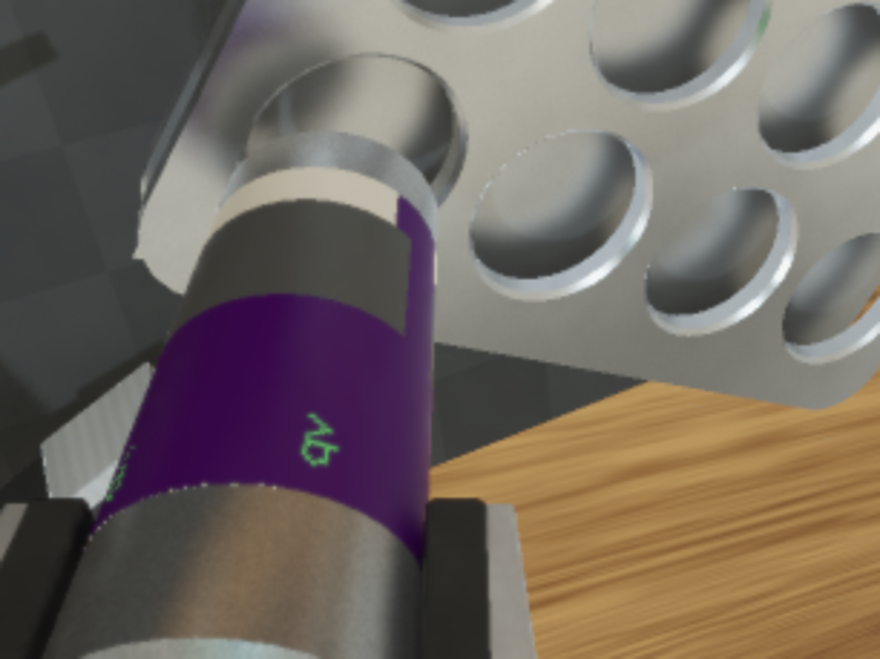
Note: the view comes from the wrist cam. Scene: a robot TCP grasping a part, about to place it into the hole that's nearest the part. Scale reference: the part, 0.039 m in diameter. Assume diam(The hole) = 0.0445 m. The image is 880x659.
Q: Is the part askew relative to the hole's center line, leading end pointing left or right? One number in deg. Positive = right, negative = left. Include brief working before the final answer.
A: Leading end at (332, 210)
50 mm back along its center line: (275, 489)
If it were straight, that would be at (402, 449)
The difference has a component of 136.5 px left
At about 8.3 px/mm, that's 136.5 / 8.3 = 16.4 mm
Its rear end leans asin(16.4 / 50) = 19° that way, so its leading end points right
Answer: +19
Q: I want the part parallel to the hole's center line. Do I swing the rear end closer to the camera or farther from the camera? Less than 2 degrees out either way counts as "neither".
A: neither
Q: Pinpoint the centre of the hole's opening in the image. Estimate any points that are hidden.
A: (358, 158)
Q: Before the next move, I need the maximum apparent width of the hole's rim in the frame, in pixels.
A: 225 px
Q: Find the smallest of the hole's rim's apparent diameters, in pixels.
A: 181 px
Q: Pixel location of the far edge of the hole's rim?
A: (384, 240)
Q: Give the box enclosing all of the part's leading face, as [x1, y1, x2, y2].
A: [237, 133, 426, 279]
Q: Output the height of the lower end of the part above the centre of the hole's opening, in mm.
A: 13.6 mm
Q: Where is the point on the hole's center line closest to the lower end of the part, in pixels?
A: (373, 199)
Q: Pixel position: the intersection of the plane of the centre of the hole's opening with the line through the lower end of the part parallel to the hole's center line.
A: (320, 168)
